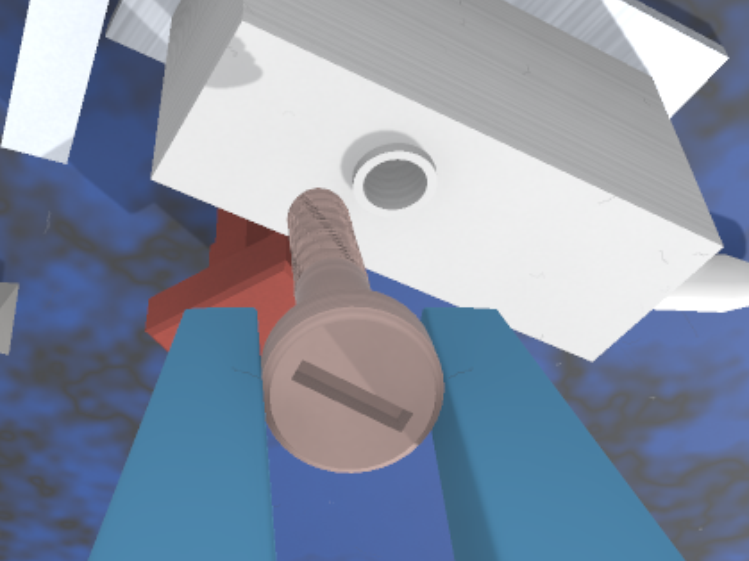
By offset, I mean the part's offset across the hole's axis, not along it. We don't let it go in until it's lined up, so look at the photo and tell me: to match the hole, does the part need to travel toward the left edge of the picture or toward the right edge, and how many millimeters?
Toward the right edge, 10.4 mm
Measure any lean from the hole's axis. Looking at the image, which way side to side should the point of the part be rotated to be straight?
Right
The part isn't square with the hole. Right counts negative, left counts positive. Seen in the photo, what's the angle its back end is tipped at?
-4°
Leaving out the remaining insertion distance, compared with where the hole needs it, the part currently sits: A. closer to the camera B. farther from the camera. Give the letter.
A
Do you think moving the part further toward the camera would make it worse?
Yes
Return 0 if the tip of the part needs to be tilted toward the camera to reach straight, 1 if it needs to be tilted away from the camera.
0
